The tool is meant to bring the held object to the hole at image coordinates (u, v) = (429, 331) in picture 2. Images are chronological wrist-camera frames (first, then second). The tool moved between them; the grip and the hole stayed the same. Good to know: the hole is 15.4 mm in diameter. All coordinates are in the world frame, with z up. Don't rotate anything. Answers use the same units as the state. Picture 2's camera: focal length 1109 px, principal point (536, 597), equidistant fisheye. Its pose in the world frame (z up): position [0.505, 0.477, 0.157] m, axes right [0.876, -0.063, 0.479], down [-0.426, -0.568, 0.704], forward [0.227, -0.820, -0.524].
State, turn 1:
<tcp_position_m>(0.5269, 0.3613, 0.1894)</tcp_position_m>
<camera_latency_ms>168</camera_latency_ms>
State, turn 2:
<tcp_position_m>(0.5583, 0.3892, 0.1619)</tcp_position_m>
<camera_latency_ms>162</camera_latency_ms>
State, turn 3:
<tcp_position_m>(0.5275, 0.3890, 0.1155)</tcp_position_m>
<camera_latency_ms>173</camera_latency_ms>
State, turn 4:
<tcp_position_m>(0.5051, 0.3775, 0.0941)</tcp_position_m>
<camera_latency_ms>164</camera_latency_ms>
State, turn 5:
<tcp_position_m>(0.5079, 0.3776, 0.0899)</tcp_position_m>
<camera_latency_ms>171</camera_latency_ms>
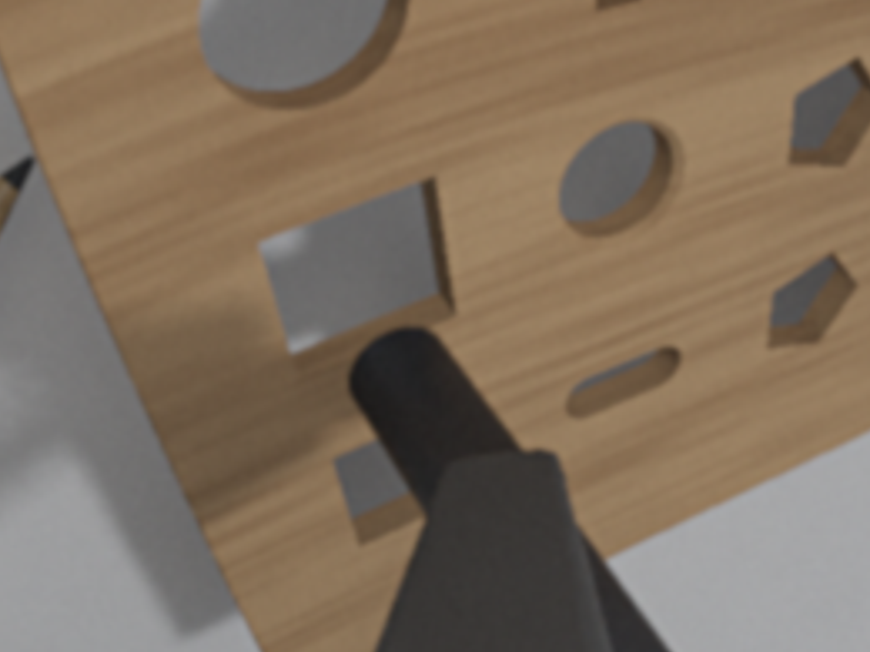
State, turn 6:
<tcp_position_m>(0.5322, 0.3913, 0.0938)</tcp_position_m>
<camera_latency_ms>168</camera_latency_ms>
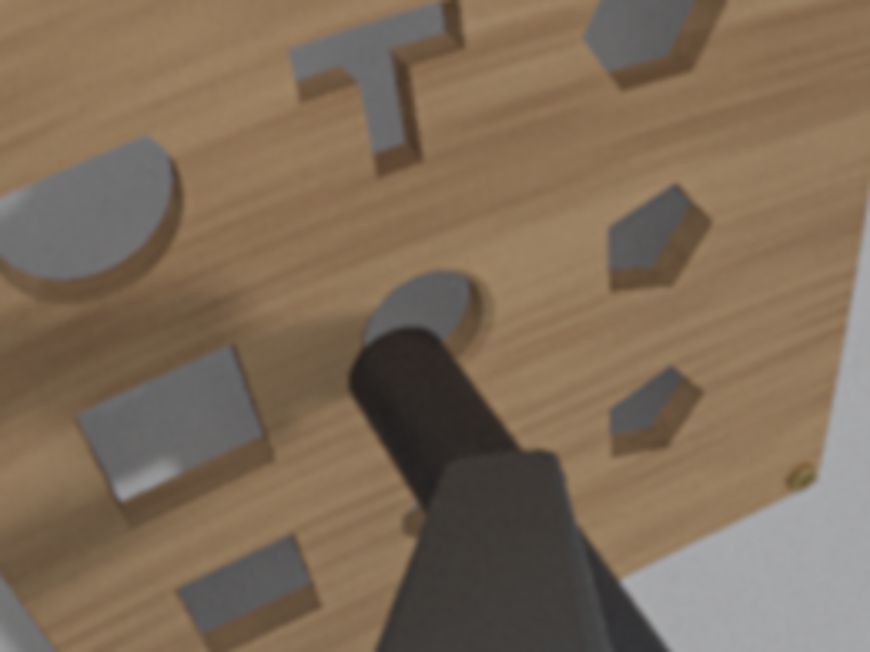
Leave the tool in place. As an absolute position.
(0.5322, 0.3913, 0.0938)
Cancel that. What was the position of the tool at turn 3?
(0.5275, 0.3890, 0.1155)
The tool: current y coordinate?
0.3913
